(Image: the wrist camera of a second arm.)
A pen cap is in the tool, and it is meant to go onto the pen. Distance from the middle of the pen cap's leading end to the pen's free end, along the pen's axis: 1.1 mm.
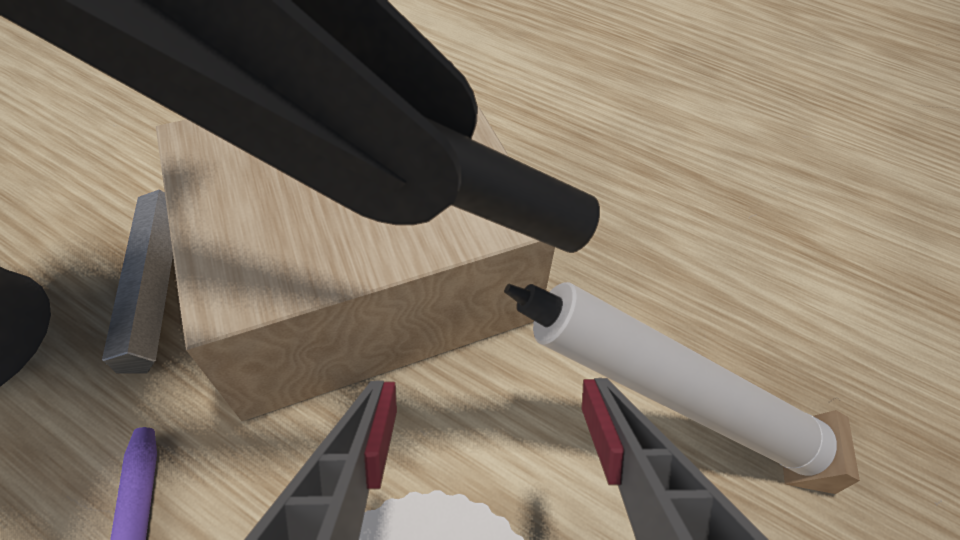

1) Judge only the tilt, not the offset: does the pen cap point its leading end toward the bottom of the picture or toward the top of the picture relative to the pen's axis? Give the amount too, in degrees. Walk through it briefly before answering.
Leading end at (580, 224)
20 mm back along its center line: (493, 186)
If it were straight, that would be at (494, 172)
The difference has a component of 13.5 px toward the bottom of the picture
At about 5.61 px/mm, that's 13.5 / 5.61 = 2.4 mm
Its rear end leans asin(2.4 / 20) = 7° that way, so its leading end points toward the top of the picture
So: Up, 7 deg
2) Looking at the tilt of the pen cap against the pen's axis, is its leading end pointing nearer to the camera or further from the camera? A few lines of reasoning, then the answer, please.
Leading end at (580, 224)
20 mm back along its center line: (493, 186)
If it were straight, that would be at (494, 172)
The difference has a component of 3.7 px nearer to the camera
At about 1.67 px/mm, that's 3.7 / 1.67 = 2.2 mm
Its rear end leans asin(2.2 / 20) = 6° that way, so its leading end points further from the camera
So: Further
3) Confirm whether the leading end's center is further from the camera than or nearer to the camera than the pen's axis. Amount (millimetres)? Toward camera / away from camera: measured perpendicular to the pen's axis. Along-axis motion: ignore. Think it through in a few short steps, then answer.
Leading end at (580, 224), pen at (507, 288)
Gap along the axis ≈ 1.1 mm
Pushed straight on, it lands at (584, 226)
Its miss has a component of 37.1 px nearer to the camera
Scale that way ≈ 2.01 px/mm
Offset = 37.1 / 2.01 = 18.5 mm
So: Nearer, 18.5 mm
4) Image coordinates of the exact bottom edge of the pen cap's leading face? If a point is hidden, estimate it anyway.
(568, 252)
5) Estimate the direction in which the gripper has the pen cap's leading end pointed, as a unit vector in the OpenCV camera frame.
[0.85, 0.30, 0.43]
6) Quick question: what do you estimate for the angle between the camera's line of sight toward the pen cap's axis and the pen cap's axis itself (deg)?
57 deg
